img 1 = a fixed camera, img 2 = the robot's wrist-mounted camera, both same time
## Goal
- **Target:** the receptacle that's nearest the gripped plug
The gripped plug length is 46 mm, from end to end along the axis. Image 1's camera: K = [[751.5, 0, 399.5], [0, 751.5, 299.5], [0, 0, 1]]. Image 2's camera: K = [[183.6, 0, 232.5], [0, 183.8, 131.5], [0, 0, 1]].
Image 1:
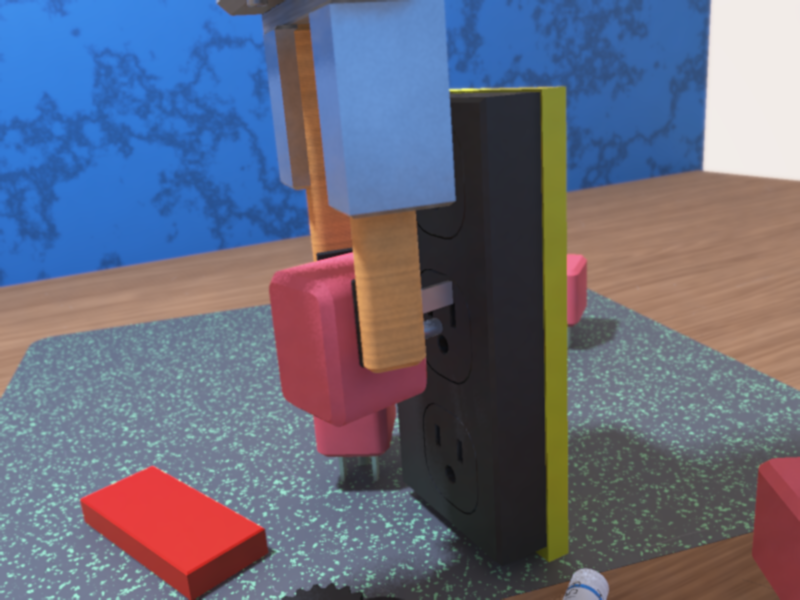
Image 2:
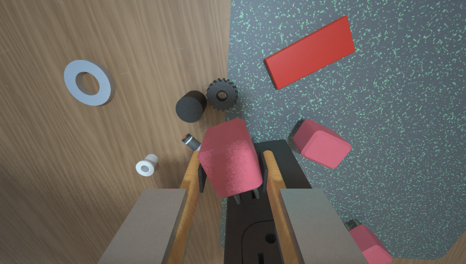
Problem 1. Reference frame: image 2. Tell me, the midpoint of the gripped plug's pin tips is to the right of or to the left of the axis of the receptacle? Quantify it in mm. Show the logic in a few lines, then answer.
Tip at x=247, y=192, receptacle at x=261, y=188
Gap along the axis ≈ 7.2 mm
Pushed straight in, it lands at x=249, y=200
Its miss has a component of 13.9 px to the left
Scale that way ≈ 1.44 px/mm
Offset = 13.9 / 1.44 = 9.7 mm
So: 9.7 mm left

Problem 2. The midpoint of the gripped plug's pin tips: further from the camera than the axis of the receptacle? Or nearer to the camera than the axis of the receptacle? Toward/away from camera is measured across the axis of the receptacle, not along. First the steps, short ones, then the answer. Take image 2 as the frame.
Image 2: tip at x=247, y=192, receptacle at x=261, y=188
Image 1: tip at x=436, y=305, receptacle at x=441, y=326
Let g be the gap along the axis, d the offset away from image 2's camera, and s the offset to the right in image 2
s ≈ -9.7 mm
In image 2 it looks -1.7 mm out along the axis: 0.75 g + 0.66 d + 0.03 s = -1.7
In image 1 it looks -6.0 mm across the axis (down is positive): 0.93 d - 0.37 s = -6.0
Solving: g = 7.2 mm, d = -10.3 mm
So: nearer

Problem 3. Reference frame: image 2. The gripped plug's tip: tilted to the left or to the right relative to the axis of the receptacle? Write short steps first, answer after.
Tip at x=247, y=192
30 mm back along its center line: x=231, y=155
If it were straight, that would be at x=241, y=153
The difference has a component of 9.7 px to the left
At about 1.68 px/mm, that's 9.7 / 1.68 = 5.8 mm
Its back end leans asin(5.8 / 30) = 11° that way, so its tip points to the right
So: right

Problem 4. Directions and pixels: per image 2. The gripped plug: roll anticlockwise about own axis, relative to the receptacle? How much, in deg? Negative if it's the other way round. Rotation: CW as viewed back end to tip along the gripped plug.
1

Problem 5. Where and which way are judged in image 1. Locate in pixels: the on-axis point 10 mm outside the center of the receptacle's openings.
x=413, y=333

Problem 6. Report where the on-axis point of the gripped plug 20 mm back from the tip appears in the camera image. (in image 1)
x=381, y=323

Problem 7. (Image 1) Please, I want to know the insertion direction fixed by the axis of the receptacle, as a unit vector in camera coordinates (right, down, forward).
[0.87, -0.20, 0.45]

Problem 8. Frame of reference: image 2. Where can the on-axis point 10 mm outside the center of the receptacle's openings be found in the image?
x=259, y=177

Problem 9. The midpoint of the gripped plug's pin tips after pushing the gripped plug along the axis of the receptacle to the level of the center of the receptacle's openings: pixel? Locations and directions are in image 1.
x=457, y=300

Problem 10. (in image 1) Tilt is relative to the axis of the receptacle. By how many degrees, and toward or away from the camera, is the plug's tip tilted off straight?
10 degrees, away from the camera.

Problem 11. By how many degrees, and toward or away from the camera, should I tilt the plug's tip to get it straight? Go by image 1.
10 degrees, toward the camera.
